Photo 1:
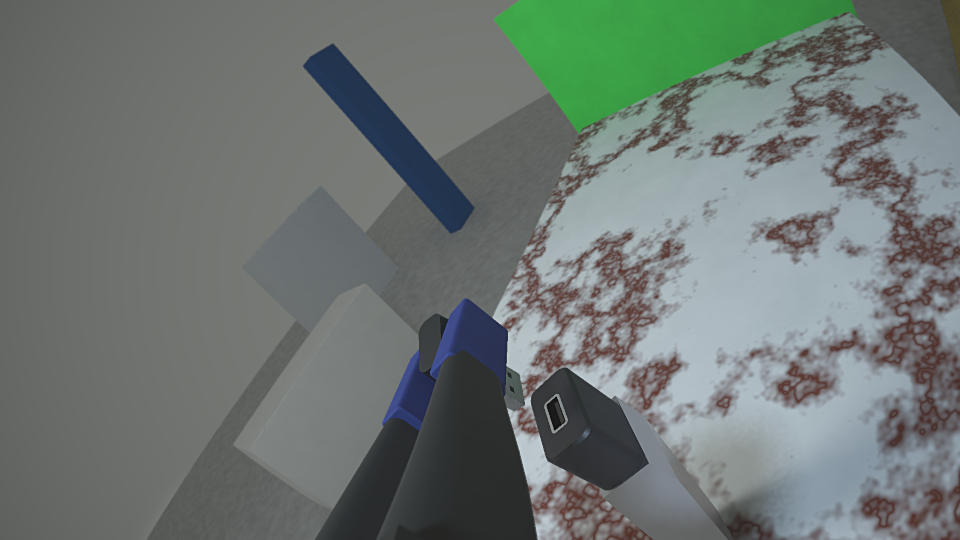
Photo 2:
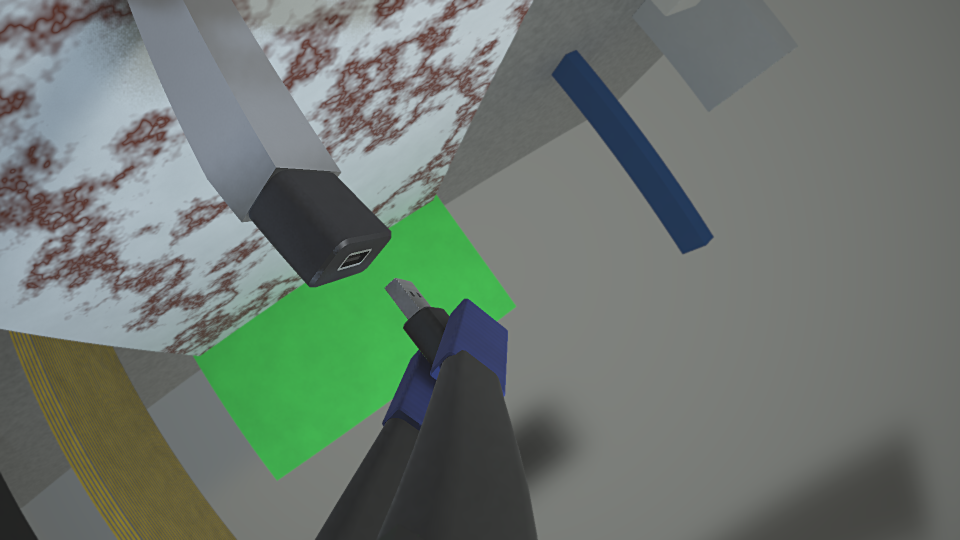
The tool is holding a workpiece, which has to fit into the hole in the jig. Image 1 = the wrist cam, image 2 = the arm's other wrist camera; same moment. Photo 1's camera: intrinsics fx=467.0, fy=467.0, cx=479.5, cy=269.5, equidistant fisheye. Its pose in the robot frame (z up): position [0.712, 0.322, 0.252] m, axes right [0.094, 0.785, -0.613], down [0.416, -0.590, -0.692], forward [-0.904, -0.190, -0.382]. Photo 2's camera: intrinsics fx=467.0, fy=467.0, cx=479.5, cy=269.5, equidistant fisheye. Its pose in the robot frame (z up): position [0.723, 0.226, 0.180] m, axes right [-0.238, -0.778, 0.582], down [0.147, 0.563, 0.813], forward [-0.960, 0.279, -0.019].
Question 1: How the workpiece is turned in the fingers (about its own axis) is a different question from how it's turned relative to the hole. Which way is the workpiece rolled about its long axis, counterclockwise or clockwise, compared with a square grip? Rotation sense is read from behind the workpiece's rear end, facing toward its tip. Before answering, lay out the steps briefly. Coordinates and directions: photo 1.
Across its tip, its midline runs from (511, 395) to (522, 389)
Square in the fingers, that would run from (511, 396) to (522, 387)
So it's rolled about 11° clockwise
Answer: clockwise

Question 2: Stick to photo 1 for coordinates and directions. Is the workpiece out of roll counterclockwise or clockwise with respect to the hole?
clockwise

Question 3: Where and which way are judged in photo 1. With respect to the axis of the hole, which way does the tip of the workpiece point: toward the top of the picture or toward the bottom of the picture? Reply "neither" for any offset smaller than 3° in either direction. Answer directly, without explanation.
neither

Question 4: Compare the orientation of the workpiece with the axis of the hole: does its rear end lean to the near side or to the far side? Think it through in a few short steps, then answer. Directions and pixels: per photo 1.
Tip at (517, 392)
30 mm back along its center line: (445, 351)
If it were straight, that would be at (439, 342)
The difference has a component of 7.6 px to the near side
At about 1.36 px/mm, that's 7.6 / 1.36 = 5.6 mm
Its rear end leans asin(5.6 / 30) = 11° that way, so its tip points to the far side
Answer: near side

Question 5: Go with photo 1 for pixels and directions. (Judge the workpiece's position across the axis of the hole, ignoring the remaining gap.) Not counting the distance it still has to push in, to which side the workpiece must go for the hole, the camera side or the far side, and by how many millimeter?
To the camera side, 4.1 mm.

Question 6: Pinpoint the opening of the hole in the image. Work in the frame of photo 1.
(555, 413)

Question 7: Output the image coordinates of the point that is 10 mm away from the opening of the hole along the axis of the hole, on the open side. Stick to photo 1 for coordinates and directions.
(533, 399)

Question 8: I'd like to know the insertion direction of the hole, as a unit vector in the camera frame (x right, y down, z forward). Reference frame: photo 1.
[0.75, 0.57, 0.34]

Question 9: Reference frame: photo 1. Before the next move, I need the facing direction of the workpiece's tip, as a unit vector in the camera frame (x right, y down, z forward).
[0.68, 0.52, 0.51]

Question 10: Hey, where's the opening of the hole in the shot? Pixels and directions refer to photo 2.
(355, 259)

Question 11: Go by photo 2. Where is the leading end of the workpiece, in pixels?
(398, 284)

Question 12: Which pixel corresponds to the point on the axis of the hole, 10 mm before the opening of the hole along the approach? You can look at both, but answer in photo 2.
(378, 283)

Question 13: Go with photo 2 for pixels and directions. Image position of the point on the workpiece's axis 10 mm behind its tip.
(418, 311)

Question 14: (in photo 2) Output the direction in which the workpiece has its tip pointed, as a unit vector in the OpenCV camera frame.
[-0.63, -0.74, 0.23]

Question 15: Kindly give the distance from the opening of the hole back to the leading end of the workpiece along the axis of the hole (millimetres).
13.6

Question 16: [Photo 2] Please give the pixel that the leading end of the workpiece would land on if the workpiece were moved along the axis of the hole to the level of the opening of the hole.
(365, 251)

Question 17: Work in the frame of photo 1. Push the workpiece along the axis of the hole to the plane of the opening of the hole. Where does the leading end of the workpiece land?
(547, 411)
